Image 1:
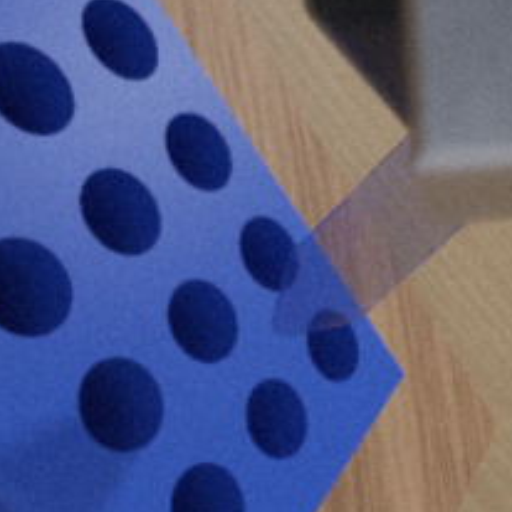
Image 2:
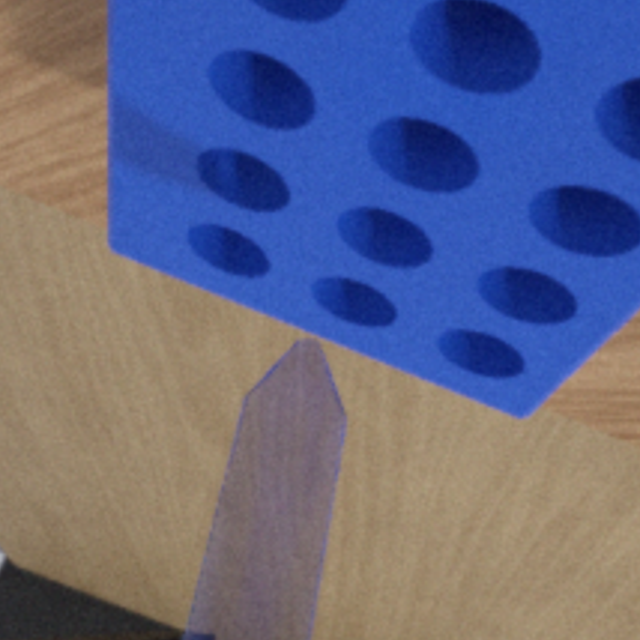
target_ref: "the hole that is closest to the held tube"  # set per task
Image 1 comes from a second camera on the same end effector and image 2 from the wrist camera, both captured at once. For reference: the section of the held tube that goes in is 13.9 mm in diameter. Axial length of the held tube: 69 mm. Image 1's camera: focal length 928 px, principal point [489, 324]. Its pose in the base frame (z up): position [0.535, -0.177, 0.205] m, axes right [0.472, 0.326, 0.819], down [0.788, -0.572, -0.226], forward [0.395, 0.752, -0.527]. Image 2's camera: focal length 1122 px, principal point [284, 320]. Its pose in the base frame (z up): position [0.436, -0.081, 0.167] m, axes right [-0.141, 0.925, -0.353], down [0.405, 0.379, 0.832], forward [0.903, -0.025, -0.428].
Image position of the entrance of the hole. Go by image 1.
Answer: [204, 320]
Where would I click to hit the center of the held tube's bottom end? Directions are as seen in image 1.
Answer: [281, 327]
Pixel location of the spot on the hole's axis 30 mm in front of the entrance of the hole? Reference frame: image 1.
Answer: [336, 275]
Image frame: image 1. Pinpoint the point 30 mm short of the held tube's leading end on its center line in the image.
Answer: [402, 212]
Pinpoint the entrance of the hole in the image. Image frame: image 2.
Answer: [384, 238]
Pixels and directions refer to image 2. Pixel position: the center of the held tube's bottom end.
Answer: [308, 345]
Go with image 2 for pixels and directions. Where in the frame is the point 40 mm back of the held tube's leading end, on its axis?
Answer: [255, 602]
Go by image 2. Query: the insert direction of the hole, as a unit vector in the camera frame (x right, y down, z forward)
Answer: [0.35, -0.83, 0.43]
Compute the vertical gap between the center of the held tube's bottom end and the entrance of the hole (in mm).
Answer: 18.3 mm
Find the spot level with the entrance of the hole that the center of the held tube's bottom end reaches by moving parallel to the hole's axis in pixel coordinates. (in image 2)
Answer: [351, 239]
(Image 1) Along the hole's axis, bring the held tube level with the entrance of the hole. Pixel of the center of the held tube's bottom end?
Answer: [203, 352]
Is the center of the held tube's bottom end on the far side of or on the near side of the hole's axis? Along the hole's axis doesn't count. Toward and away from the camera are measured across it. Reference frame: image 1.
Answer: near side
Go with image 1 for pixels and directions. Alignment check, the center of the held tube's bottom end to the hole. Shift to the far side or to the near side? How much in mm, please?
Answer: far side, 2.5 mm
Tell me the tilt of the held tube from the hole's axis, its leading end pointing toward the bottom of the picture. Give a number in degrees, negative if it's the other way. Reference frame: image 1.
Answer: 19.4
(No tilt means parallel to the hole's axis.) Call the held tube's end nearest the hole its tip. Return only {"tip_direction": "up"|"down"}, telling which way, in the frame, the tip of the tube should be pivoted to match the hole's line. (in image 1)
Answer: {"tip_direction": "up"}
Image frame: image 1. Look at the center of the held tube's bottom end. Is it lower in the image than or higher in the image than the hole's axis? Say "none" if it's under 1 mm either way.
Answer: lower
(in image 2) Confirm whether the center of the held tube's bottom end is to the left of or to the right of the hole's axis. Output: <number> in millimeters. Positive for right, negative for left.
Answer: -4.2
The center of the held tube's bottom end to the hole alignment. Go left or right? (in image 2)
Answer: right
